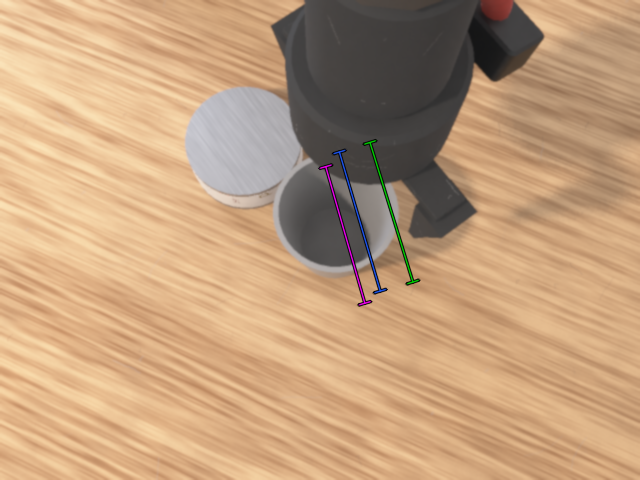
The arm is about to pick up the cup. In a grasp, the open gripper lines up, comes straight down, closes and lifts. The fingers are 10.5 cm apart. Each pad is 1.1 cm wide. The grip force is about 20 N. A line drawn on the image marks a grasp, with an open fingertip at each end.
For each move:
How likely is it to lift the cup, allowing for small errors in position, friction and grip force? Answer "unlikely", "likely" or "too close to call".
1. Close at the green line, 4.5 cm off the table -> unlikely
